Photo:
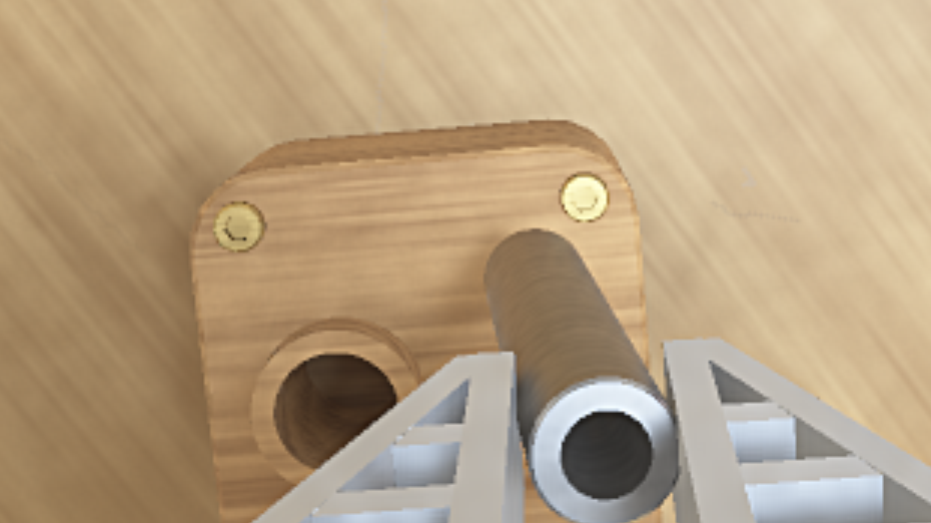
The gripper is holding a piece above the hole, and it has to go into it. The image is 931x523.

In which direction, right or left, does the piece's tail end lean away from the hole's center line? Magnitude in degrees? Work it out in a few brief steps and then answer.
Leading end at [534, 278]
50 mm back along its center line: [590, 415]
If it were straight, that would be at [543, 422]
The difference has a component of 47.4 px right
At about 14.94 px/mm, that's 47.4 / 14.94 = 3.2 mm
Its tail end leans asin(3.2 / 50) = 4° that way, so its leading end points left
Answer: 4° right
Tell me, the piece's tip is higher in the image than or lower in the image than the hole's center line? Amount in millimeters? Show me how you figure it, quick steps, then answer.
Leading end at [534, 278], hole at [337, 413]
Gap along the axis ≈ 7.1 mm
Pushed straight in, it lands at [534, 265]
Its miss has a component of 145.0 px up in the image
Scale that way ≈ 9.78 px/mm
Offset = 145.0 / 9.78 = 14.8 mm
Answer: 14.8 mm higher
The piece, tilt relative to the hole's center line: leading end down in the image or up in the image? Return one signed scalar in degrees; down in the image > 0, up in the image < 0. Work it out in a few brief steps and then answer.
Leading end at [534, 278]
50 mm back along its center line: [590, 415]
If it were straight, that would be at [543, 422]
The difference has a component of 5.8 px up in the image
At about 14.51 px/mm, that's 5.8 / 14.51 = 0.4 mm
Its tail end leans asin(0.4 / 50) = 0° that way
Answer: 0
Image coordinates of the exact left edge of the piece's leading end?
[484, 280]
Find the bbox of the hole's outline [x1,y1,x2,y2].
[273, 352, 399, 473]
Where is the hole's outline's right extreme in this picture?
[399, 412]
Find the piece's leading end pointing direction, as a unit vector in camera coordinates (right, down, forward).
[-0.13, -0.14, 0.98]
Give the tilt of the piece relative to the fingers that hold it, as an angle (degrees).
9
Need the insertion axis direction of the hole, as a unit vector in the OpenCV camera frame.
[-0.07, -0.14, 0.99]
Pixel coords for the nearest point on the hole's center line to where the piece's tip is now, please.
[329, 433]
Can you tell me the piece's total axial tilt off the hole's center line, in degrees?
4
